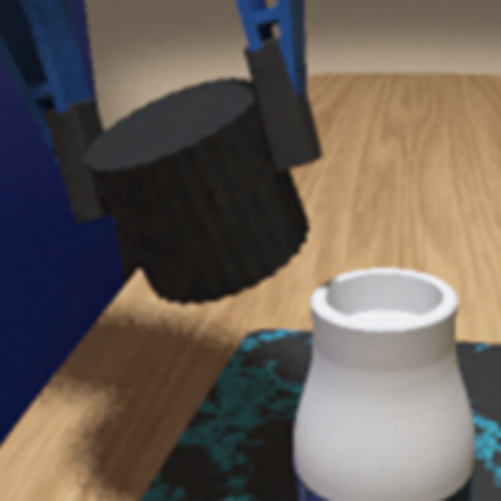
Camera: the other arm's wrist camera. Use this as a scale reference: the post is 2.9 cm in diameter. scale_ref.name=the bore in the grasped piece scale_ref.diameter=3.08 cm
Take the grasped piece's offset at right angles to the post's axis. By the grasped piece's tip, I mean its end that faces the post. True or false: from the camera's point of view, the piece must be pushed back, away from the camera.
False

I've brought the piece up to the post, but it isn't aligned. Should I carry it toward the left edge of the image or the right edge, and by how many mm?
The right edge, 31 mm

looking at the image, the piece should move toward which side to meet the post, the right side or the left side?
the right side

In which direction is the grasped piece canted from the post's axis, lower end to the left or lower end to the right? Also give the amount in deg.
Right, 15°

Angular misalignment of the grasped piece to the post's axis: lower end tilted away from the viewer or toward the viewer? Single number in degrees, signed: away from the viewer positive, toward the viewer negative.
11

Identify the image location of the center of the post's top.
(384, 295)

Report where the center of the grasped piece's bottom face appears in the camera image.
(228, 251)

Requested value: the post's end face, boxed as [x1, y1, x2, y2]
[314, 269, 453, 326]

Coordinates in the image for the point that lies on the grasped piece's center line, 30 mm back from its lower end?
(173, 128)

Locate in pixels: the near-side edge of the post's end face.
(392, 326)

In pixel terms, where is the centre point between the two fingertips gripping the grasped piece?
(195, 189)

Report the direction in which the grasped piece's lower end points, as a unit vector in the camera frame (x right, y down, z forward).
[0.29, 0.66, 0.69]

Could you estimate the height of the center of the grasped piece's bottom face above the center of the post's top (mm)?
6 mm

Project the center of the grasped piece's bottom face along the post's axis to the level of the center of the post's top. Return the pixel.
(231, 277)

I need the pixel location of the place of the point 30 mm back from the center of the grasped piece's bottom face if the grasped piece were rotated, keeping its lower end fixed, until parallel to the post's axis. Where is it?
(215, 112)
